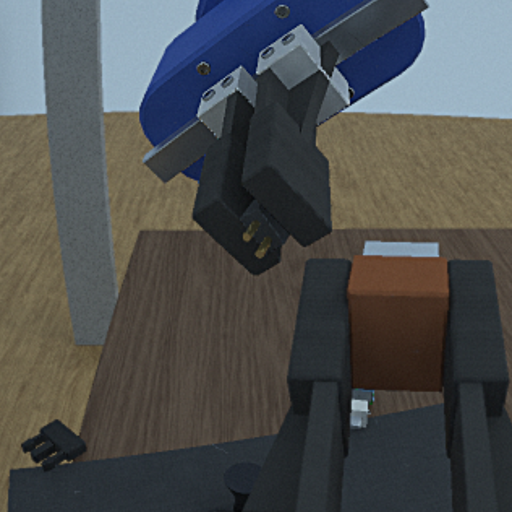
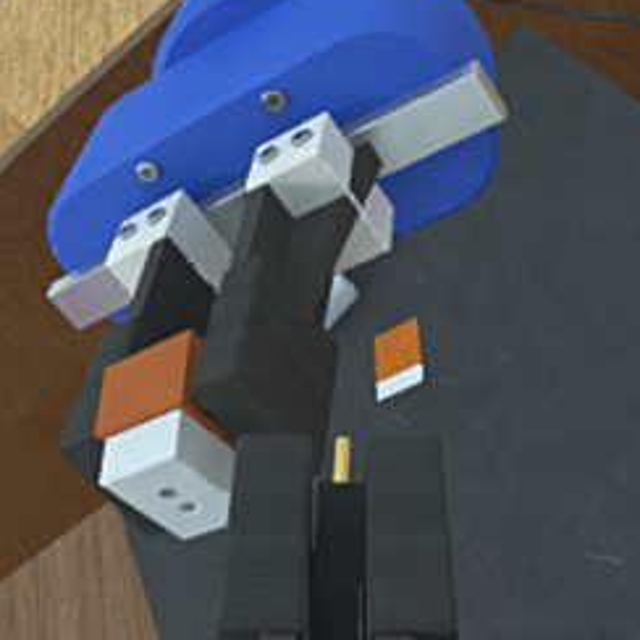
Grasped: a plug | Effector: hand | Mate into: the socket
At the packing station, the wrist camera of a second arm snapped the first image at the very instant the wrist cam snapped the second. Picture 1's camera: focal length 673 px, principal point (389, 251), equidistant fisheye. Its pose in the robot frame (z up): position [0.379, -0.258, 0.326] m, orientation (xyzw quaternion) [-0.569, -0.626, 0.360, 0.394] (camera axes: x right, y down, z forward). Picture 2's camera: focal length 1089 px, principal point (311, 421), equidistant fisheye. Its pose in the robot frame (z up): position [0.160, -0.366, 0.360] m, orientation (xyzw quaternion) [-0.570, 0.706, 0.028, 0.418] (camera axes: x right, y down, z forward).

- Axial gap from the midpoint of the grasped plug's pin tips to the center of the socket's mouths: 6 mm
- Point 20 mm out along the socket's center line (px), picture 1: (403, 242)
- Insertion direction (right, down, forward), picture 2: [0.02, -0.81, 0.58]
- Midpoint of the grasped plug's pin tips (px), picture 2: (343, 450)
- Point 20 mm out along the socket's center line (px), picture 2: (167, 613)
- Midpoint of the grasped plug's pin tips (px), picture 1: (253, 245)
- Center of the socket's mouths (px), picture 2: (179, 501)
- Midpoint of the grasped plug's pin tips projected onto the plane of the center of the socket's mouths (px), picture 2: (343, 416)
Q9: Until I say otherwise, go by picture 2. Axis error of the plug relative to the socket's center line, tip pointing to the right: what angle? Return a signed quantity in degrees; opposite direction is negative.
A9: 1
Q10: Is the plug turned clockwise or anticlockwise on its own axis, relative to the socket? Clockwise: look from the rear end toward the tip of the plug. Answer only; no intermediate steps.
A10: Clockwise
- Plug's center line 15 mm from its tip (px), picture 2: (338, 547)
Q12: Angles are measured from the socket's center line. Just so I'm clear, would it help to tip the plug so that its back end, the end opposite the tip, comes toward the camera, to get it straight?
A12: Yes
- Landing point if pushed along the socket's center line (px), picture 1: (247, 257)
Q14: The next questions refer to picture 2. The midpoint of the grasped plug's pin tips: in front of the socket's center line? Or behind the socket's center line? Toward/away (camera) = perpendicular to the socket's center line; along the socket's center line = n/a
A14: In front
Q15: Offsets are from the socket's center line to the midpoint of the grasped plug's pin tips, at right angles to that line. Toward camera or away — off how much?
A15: 26 mm toward the camera.
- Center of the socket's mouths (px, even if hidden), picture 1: (401, 283)
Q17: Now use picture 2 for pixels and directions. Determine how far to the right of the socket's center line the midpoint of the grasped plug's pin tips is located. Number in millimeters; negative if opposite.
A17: 24
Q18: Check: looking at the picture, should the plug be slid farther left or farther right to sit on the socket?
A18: Farther left
